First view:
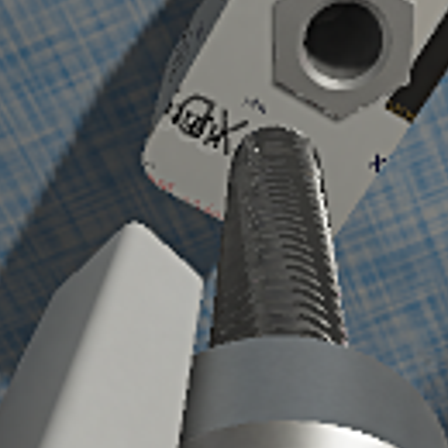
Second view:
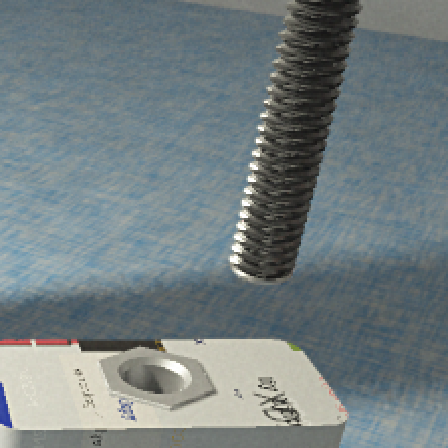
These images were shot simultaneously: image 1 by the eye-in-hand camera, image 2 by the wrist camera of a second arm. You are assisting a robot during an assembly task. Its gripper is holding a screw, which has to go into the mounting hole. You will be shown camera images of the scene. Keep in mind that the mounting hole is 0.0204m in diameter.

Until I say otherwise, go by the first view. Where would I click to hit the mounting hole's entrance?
(344, 43)

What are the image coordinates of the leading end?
(275, 166)

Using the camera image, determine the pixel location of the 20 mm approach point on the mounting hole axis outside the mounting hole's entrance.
(354, 61)

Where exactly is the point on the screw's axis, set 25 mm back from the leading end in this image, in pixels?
(276, 207)

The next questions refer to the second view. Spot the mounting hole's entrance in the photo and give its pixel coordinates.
(154, 374)

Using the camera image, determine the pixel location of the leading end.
(260, 271)

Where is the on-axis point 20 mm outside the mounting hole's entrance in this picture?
(163, 320)

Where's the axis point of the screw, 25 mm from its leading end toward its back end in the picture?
(278, 193)

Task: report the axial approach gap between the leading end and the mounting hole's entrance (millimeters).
40.4

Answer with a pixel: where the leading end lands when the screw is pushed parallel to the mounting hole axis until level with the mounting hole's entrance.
(235, 384)

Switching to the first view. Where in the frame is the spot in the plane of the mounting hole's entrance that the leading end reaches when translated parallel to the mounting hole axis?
(268, 113)

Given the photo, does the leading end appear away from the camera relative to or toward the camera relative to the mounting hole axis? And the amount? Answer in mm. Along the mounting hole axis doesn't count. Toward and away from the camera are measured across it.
11.9 mm away

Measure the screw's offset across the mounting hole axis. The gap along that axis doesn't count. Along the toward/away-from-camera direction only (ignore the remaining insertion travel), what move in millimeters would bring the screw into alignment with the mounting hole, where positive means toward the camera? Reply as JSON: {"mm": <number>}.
{"mm": 11.9}

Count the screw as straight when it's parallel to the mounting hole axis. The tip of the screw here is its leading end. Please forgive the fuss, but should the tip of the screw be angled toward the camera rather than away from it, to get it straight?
Yes

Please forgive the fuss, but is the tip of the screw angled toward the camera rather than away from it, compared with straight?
No

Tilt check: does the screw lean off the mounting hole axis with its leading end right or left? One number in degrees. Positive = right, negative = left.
1.8
